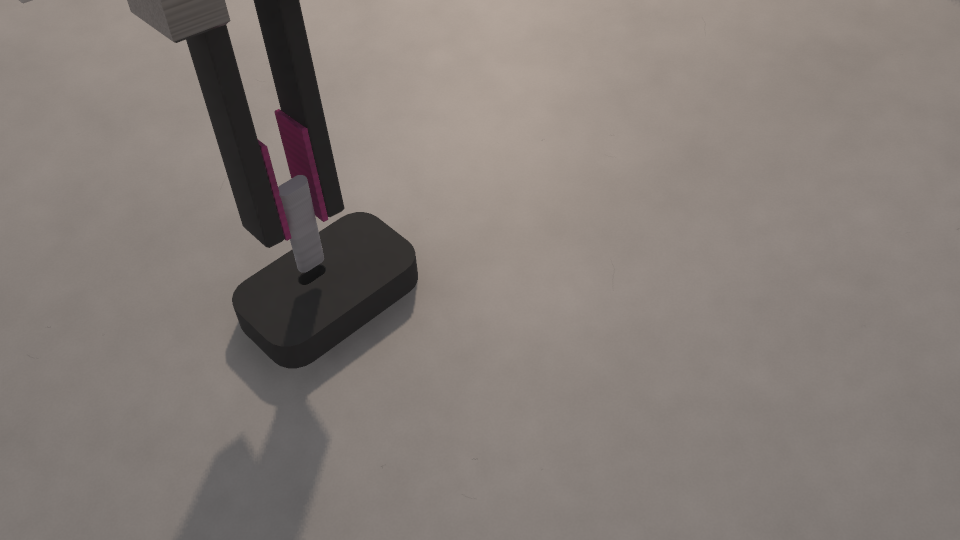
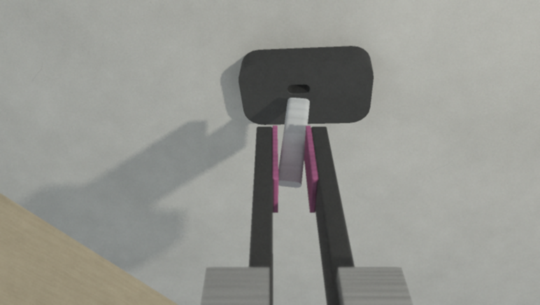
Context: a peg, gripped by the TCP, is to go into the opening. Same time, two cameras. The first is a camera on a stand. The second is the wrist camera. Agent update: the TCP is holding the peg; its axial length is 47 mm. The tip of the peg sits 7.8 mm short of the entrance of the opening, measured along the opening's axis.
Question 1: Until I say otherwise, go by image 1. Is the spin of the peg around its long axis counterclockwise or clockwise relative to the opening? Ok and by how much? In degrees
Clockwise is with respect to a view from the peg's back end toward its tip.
Clockwise, 4°
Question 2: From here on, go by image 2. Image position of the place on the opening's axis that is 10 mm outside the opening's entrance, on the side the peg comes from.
[298, 101]
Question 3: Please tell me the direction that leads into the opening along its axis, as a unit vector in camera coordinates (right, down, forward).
[0.06, -0.71, 0.70]
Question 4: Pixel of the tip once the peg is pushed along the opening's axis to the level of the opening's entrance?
[298, 91]
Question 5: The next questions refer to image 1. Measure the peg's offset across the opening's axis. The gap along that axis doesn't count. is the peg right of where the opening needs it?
yes
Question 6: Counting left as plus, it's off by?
-1 mm
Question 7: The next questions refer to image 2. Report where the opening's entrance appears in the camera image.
[298, 89]
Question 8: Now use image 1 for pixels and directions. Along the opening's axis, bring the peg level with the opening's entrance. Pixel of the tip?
[314, 276]
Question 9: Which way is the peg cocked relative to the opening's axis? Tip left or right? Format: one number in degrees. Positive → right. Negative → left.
0
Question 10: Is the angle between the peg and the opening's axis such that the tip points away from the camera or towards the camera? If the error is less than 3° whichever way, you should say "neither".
Away
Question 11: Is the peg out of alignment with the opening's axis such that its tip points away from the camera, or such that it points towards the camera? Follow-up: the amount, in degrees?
Away, 11°
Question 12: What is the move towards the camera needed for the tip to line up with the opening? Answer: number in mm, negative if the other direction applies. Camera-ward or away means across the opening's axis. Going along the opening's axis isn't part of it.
-1
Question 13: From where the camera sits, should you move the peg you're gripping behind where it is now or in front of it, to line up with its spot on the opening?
Behind
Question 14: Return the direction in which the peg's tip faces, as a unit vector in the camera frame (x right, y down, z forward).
[-0.02, 0.52, 0.85]
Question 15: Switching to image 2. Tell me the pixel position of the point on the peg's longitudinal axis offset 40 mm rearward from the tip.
[290, 170]
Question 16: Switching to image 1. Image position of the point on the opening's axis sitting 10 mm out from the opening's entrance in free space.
[307, 256]
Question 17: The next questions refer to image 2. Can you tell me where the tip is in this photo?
[298, 101]
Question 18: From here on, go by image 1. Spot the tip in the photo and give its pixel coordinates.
[310, 262]
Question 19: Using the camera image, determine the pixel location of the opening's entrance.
[311, 274]
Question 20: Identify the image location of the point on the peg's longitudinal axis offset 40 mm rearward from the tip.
[295, 198]
